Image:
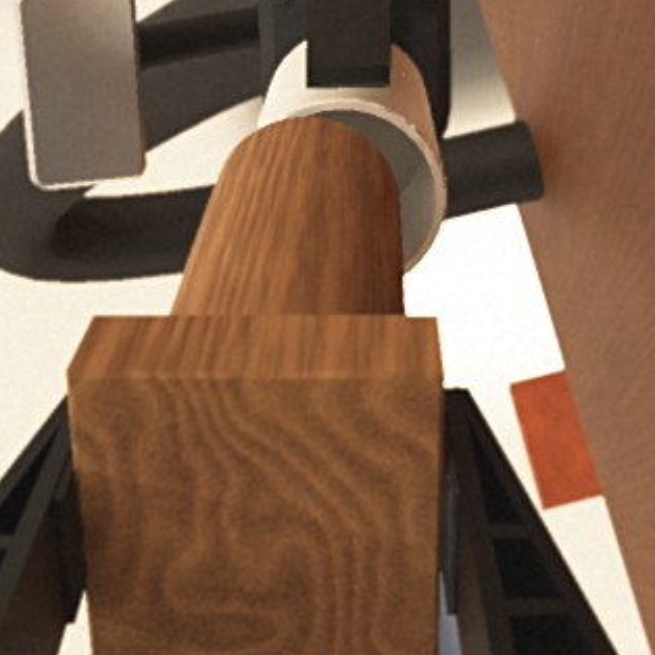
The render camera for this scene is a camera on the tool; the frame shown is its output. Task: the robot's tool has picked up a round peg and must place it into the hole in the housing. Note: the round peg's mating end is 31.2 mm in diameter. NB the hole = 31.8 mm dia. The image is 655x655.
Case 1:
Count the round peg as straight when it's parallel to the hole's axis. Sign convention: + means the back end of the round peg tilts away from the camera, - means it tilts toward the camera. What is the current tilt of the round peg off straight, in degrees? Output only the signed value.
+3
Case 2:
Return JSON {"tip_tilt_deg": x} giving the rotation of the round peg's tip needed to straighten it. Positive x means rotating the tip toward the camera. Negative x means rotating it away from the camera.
{"tip_tilt_deg": -3}
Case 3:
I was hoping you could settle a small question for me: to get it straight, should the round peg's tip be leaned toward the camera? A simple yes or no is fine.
No
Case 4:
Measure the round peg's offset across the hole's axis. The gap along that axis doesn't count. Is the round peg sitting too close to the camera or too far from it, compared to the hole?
Too far
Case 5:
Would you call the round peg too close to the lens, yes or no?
No
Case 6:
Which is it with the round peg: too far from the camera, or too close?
Too far from the camera, 1.2 mm.
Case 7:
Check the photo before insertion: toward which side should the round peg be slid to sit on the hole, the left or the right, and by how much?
The right, 5.8 mm
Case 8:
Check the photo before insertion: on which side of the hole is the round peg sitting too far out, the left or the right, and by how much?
The left, 5.8 mm
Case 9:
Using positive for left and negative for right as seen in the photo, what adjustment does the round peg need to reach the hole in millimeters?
-5.8 mm
